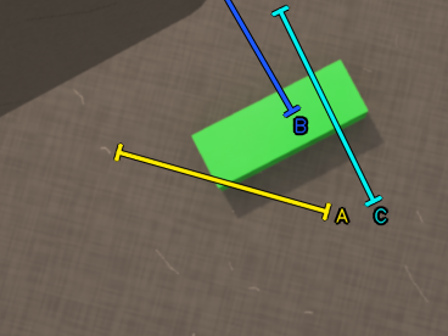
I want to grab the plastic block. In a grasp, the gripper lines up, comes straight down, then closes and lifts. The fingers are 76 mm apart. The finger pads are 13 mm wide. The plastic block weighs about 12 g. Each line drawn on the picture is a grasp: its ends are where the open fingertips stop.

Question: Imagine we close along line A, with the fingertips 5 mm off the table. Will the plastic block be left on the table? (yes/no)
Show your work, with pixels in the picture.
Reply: Open fingertips: (118, 152) and (326, 211)
Way in: clear.
The fingers overlap it by 6 mm from their tips.
They meet a corner or a slope.
That's too steep for friction to hold.
Answer: yes
